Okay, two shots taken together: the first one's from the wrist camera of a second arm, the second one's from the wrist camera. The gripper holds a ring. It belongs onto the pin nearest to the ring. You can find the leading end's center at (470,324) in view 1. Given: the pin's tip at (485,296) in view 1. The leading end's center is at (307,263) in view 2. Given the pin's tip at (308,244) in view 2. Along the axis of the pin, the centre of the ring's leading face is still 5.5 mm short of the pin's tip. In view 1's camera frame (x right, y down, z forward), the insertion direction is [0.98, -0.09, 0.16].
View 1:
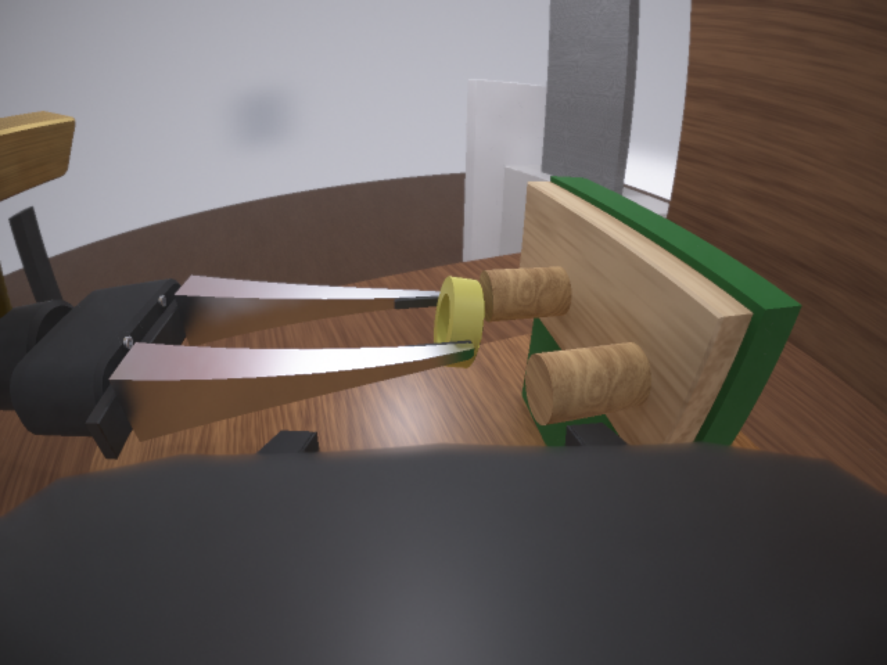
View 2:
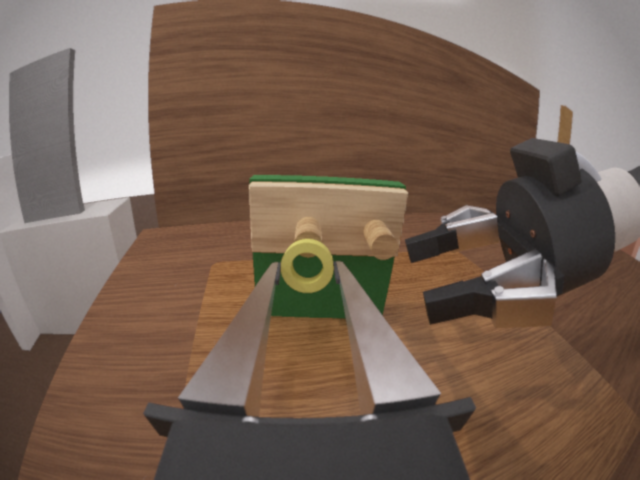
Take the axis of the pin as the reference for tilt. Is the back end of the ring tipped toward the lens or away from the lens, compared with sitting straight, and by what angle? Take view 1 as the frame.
Toward the lens, 3°

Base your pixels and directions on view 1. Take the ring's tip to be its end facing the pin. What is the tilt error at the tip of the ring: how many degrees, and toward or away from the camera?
3° away from the camera

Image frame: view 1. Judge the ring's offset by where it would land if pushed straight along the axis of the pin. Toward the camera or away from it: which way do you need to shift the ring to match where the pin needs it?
Toward

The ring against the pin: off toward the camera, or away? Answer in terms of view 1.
away

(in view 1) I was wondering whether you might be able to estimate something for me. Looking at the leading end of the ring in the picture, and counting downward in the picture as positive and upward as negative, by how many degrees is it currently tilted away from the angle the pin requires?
+11°

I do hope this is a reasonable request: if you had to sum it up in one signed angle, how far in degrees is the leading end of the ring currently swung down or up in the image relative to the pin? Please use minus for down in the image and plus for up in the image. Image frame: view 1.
-11°

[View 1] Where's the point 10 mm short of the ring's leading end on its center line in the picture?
(445,321)

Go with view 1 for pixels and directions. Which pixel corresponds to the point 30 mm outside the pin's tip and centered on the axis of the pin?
(406,302)

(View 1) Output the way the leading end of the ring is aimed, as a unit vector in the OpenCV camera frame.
[0.97, 0.10, 0.21]

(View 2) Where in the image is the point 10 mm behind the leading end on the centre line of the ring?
(307,267)

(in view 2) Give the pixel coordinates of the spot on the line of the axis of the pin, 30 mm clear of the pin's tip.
(308,265)

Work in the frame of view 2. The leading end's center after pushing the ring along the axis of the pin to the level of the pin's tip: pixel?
(307,259)

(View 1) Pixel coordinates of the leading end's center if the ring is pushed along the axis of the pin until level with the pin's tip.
(484,323)
